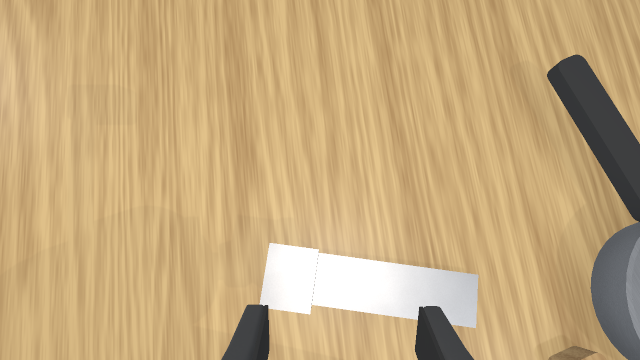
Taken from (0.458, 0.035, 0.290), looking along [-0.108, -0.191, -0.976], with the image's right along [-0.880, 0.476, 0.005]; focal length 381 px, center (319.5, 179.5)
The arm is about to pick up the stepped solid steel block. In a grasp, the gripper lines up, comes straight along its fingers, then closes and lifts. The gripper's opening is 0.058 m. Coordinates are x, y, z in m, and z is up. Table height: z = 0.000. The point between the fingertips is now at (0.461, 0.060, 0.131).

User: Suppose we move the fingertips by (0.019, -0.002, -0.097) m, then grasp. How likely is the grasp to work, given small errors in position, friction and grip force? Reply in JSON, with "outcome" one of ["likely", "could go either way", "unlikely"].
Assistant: {"outcome": "could go either way"}
